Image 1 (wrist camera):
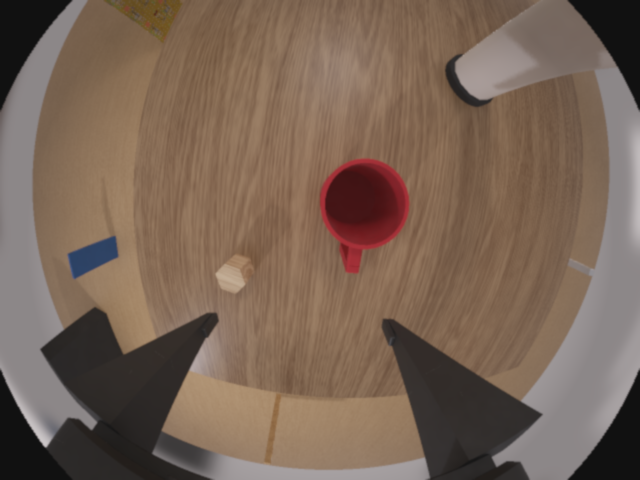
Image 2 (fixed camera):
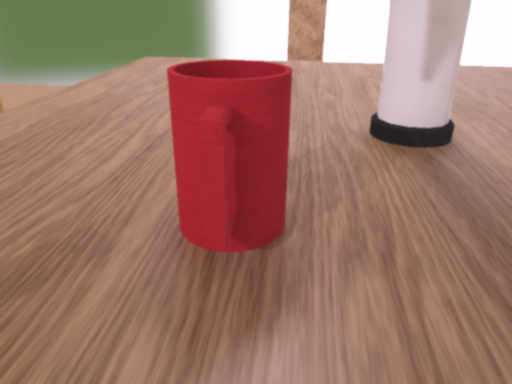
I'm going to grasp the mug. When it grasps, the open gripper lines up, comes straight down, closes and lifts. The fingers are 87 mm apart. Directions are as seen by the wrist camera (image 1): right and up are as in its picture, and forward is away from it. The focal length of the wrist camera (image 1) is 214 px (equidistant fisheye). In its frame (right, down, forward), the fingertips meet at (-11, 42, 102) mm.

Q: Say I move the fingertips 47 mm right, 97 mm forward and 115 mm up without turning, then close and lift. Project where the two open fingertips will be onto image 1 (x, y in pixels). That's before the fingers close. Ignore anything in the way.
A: (311, 164) and (398, 169)

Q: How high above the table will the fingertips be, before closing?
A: 60 mm

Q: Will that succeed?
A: No
